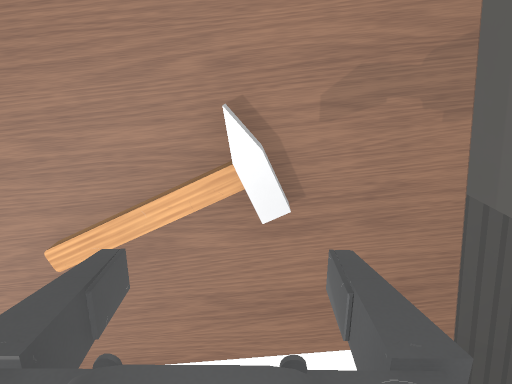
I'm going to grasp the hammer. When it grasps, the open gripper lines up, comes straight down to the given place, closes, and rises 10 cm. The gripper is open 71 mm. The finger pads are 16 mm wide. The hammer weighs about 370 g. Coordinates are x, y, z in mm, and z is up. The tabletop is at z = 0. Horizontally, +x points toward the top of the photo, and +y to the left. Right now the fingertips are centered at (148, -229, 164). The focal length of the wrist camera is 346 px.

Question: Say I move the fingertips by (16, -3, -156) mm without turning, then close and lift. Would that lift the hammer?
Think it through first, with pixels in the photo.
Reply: Open fingertips: (201, 146) and (293, 147)
Their height above the table: 8 mm
Way in: clear.
The fingers overlap it by 16 mm from their tips.
Width at the pads: 27 mm
Once gripped, the pads press on it about 10° from head-on.
Weight: about 370 g
Center of mass: (243, 176), 23 mm horizontally from the middle of where it's gripped
The pads can hold that.
Answer: Yes

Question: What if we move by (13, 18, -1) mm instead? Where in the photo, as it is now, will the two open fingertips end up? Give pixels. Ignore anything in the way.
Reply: (74, 234) and (278, 235)

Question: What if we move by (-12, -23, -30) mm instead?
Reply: (206, 257) and (363, 258)

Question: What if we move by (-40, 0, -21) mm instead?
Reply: (154, 322) and (312, 323)

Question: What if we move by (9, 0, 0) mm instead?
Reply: (125, 245) and (328, 246)

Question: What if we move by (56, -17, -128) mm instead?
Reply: (213, 95) and (320, 95)

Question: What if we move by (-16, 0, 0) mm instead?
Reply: (133, 306) and (324, 307)

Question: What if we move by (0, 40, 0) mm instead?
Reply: (17, 268) and (215, 269)

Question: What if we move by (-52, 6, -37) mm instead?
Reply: (153, 322) and (294, 323)
